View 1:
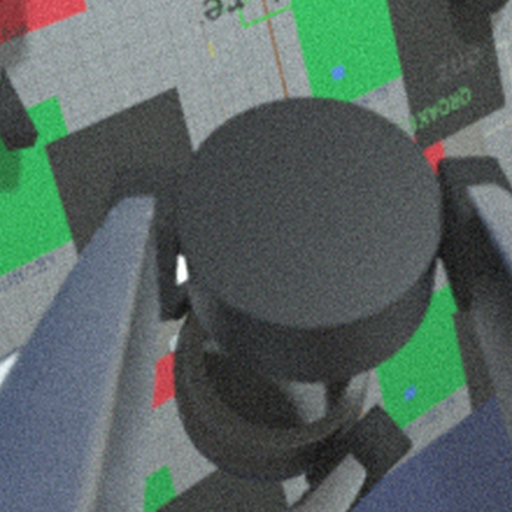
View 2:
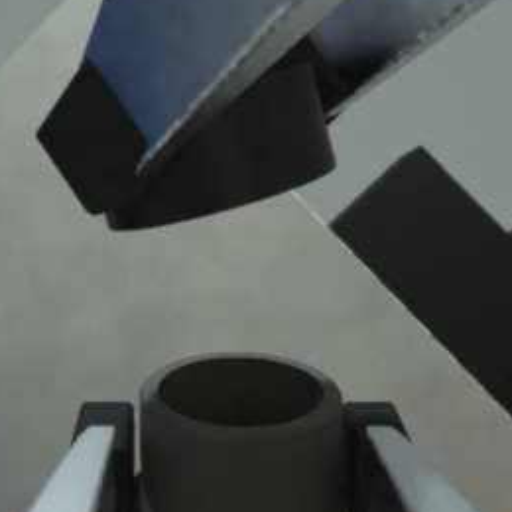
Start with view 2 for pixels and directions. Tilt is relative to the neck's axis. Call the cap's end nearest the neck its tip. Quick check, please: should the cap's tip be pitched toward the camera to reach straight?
No

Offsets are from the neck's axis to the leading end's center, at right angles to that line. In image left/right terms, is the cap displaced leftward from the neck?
Yes

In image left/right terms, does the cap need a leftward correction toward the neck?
No

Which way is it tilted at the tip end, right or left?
right

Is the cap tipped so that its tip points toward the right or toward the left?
Its tip points toward the right.

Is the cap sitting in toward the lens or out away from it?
out

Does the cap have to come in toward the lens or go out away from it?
in

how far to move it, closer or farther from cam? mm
closer, 6 mm
